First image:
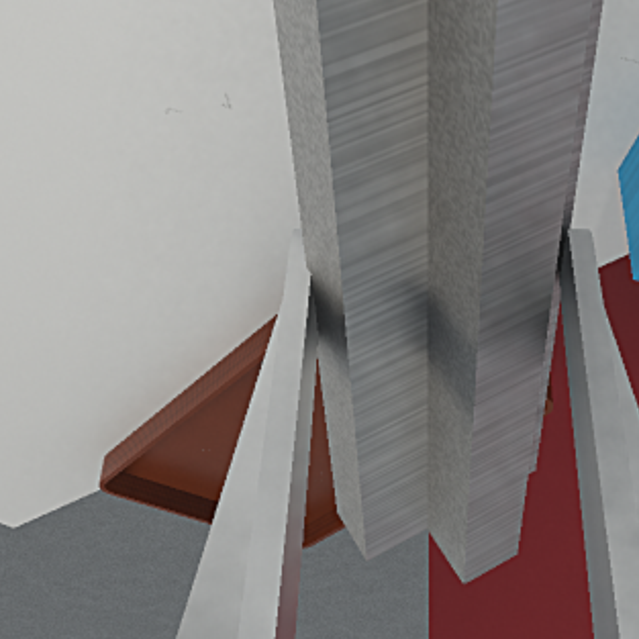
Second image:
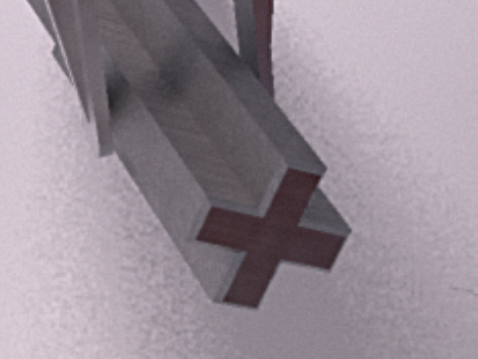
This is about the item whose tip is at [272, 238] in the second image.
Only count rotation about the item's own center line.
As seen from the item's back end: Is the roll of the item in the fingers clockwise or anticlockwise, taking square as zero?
anticlockwise

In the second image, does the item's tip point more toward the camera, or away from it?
toward
